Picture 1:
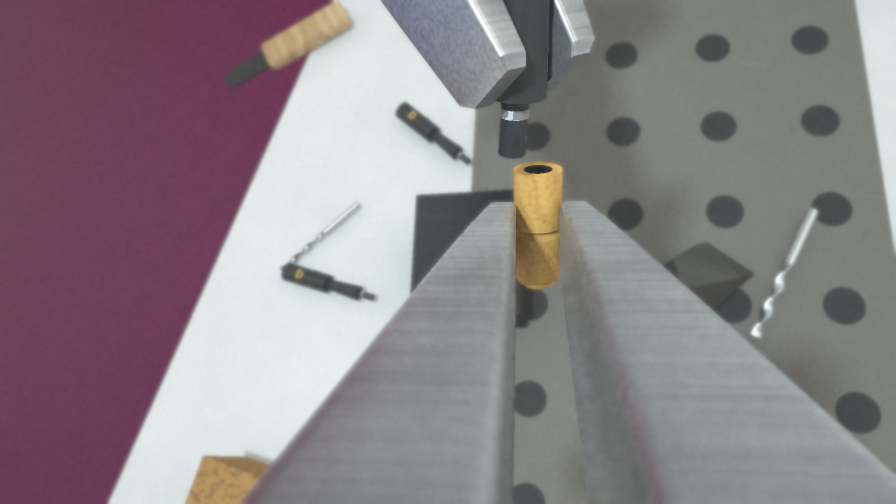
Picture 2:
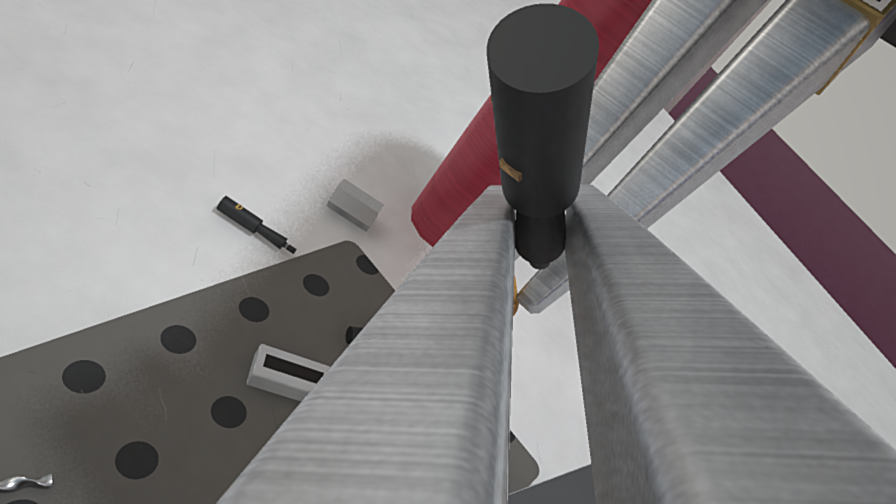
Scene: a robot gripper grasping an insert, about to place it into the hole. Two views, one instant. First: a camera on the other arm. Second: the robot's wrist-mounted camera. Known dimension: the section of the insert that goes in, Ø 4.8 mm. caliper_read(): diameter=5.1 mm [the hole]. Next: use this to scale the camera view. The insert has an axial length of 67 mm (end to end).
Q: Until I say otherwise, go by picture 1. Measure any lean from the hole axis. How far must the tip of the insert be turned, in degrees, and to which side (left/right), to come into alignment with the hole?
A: 4.2 degrees, right
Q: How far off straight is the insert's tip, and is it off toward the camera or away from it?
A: 4.5°, away from the camera
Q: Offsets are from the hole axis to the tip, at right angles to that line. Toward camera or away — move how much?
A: 9.4 mm away from the camera.
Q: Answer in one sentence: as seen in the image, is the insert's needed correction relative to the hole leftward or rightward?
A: Its needed correction is rightward.
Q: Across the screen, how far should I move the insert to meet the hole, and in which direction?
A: 4.8 mm to the right
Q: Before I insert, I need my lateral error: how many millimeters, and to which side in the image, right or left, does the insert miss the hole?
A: 4.8 mm, left
